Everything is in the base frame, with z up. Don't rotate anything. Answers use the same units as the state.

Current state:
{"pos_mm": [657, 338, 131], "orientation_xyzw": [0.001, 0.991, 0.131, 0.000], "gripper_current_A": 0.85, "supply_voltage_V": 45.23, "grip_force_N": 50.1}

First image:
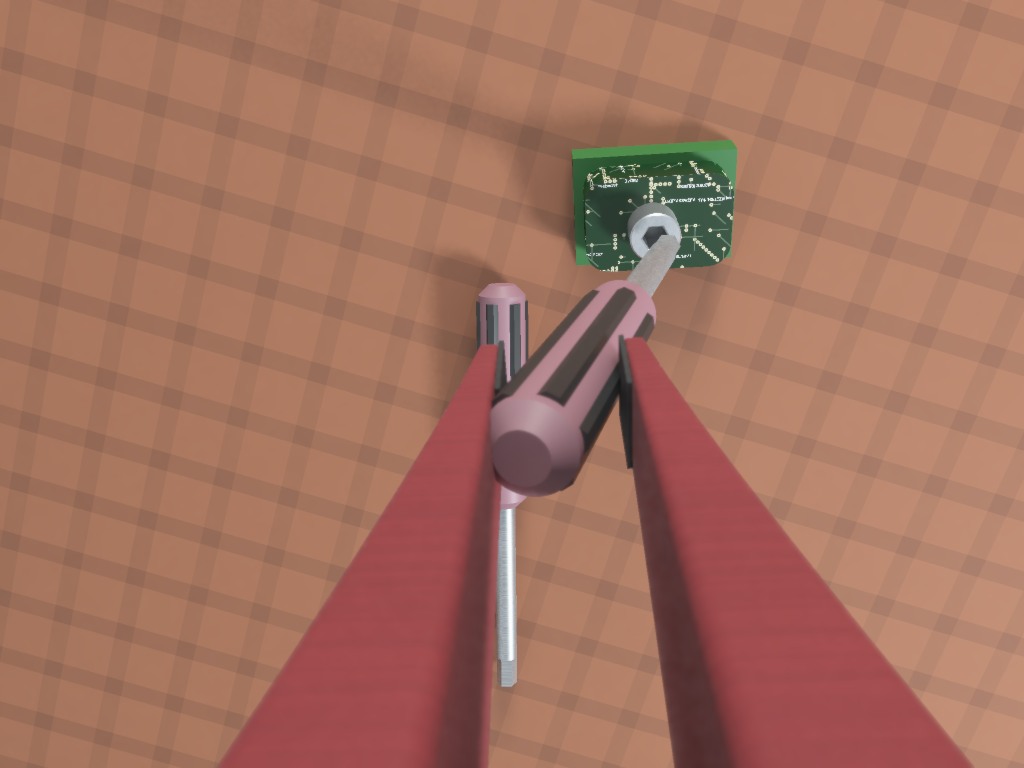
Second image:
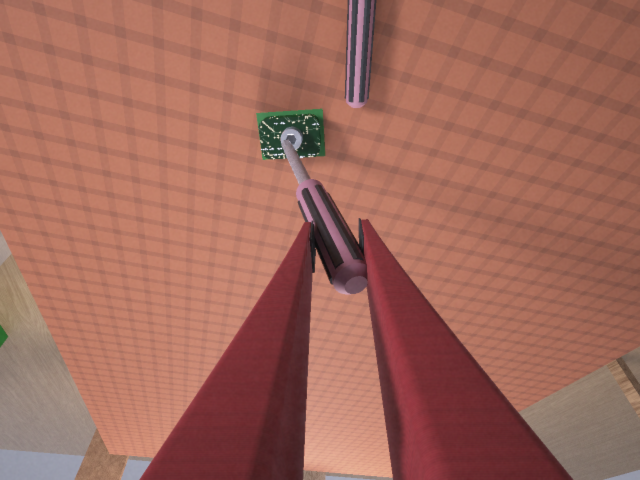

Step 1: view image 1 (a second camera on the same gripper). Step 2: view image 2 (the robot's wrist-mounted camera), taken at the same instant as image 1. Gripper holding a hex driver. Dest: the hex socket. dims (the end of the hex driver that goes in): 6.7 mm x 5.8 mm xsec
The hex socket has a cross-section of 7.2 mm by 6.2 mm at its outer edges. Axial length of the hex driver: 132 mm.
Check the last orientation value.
[0.001, 0.991, 0.131, 0.000]
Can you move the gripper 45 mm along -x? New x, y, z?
[612, 338, 131]
